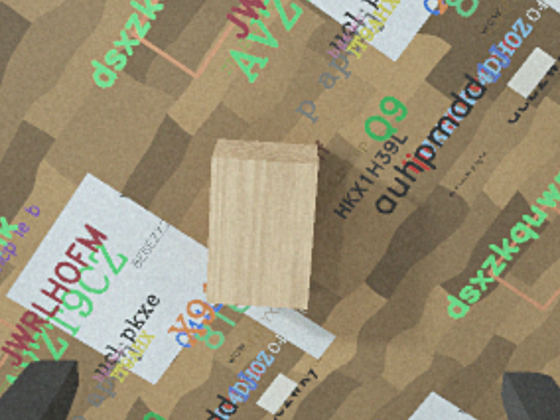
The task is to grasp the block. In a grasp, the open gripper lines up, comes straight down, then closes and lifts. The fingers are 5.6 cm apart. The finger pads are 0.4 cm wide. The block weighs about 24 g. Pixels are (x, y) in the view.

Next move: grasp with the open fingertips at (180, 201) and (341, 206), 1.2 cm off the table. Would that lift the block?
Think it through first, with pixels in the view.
Way in: clear.
The fingers overlap it by 1.0 cm from their tips.
Width at the pads: 3.4 cm
Once gripped, the pads press on it head-on.
Weight: about 24 g
Center of mass: (262, 223), 0.8 cm horizontally from the middle of where it's gripped
The pads can hold that.
Answer: Yes.
